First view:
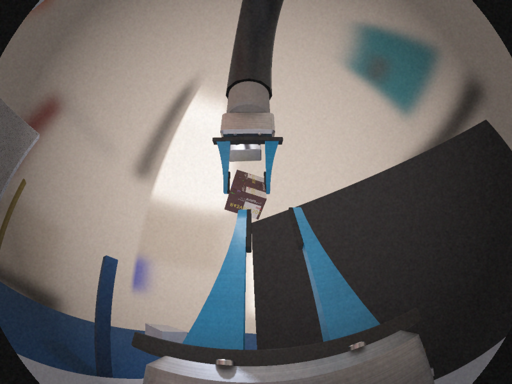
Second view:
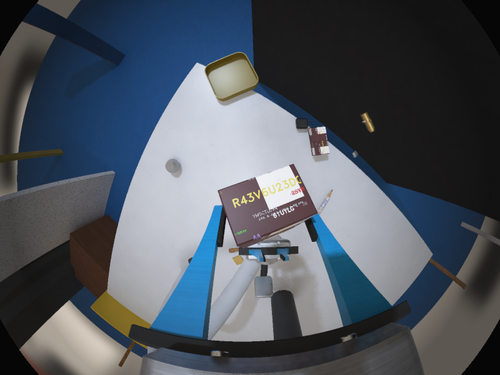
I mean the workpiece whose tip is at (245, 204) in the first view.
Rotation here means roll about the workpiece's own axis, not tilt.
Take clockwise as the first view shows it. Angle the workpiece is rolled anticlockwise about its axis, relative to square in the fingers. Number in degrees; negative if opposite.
-19
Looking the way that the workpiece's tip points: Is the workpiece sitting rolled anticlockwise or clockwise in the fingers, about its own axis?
anticlockwise
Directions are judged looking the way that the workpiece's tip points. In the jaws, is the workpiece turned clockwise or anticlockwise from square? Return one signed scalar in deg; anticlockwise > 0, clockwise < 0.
+19
